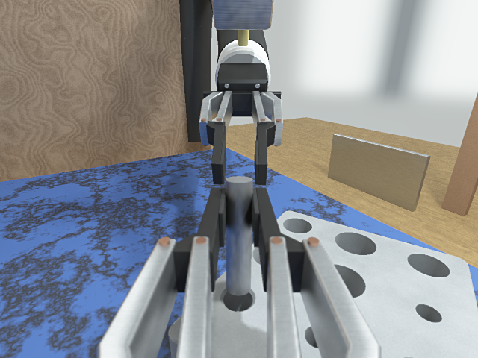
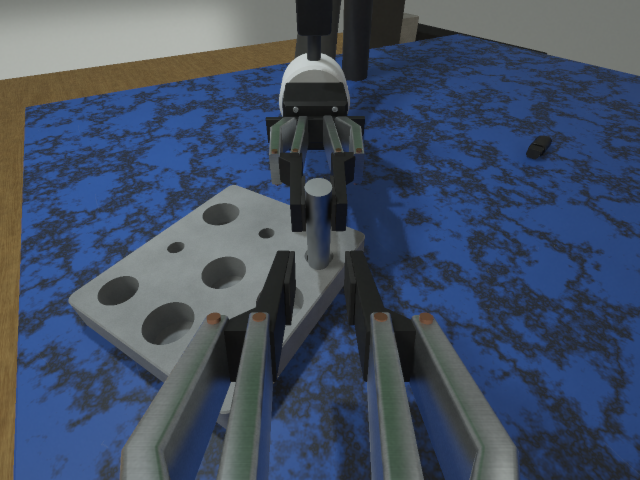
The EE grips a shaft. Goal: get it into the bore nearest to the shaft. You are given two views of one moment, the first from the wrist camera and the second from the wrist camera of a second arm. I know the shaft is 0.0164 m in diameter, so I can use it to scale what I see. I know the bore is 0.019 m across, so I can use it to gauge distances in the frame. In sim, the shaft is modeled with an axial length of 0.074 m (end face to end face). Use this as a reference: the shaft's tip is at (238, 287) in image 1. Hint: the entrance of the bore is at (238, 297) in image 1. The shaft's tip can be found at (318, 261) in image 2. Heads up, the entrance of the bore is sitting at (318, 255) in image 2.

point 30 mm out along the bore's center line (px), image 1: (237, 259)
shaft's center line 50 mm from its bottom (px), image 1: (238, 216)
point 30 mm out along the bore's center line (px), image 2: (318, 225)
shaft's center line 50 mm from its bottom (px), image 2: (318, 214)
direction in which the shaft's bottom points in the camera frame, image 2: [0.00, 0.64, 0.77]
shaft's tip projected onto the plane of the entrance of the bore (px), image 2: (318, 262)
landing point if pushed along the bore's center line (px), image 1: (238, 288)
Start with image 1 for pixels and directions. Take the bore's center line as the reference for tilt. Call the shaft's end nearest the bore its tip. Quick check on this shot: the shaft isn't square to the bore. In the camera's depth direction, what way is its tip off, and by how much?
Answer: Toward the camera, 8°
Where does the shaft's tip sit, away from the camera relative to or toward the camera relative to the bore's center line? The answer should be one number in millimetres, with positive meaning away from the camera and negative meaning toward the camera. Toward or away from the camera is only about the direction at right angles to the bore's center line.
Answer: 7.2
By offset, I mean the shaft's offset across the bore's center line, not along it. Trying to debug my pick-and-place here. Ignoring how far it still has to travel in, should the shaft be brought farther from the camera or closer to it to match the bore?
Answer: Closer
